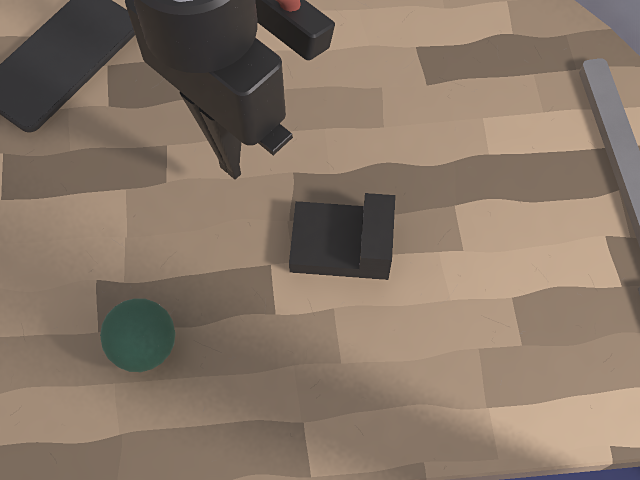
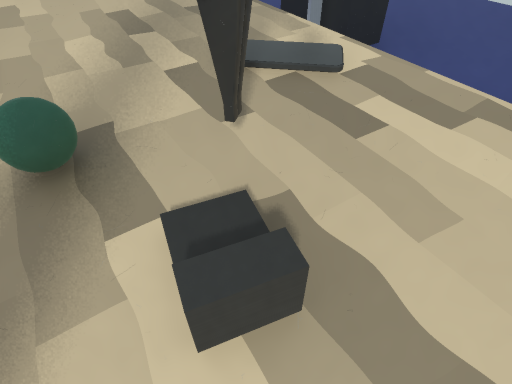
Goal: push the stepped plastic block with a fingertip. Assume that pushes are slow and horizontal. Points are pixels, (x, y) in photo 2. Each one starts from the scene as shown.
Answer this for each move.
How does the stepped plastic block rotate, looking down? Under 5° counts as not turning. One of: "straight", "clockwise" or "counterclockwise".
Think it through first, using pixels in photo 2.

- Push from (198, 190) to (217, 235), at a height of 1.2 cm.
Center of mass: (229, 263)
The line of the push goes through the center of mass.
That leaves almost no lever to turn it.
Answer: straight

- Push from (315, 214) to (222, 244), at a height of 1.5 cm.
Center of mass: (229, 263)
Looking along the push, its line passes 1.3 cm right of the center of mass.
Pushing on the right turns it counterclockwise.
Answer: counterclockwise

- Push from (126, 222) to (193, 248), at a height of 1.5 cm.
Center of mass: (229, 263)
Looking along the push, its line passes 0.1 cm left of the center of mass.
The fingertip meets that side 47° from head-on, so it slides along it, and the force ends up left of the center of mass.
That turns it clockwise.
Answer: clockwise

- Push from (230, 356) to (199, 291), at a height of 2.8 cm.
Center of mass: (229, 263)
Looking along the push, its line passes 2.1 cm left of the center of mass.
Pushing on the left turns it clockwise.
Answer: clockwise

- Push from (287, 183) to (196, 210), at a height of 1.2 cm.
Center of mass: (229, 263)
Looking along the push, its line passes 4.6 cm right of the center of mass.
Pushing on the right turns it counterclockwise.
Answer: counterclockwise

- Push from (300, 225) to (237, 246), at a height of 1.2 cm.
Center of mass: (229, 263)
Looking along the push, its line passes 1.0 cm right of the center of mass.
Pushing on the right turns it counterclockwise.
Answer: counterclockwise

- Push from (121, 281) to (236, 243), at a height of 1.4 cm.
Center of mass: (229, 263)
Looking along the push, its line passes 1.1 cm left of the center of mass.
Pushing on the left turns it clockwise.
Answer: clockwise

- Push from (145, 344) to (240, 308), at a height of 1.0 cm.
Center of mass: (229, 263)
Looking along the push, its line passes 2.3 cm right of the center of mass.
Pushing on the right turns it counterclockwise.
Answer: counterclockwise
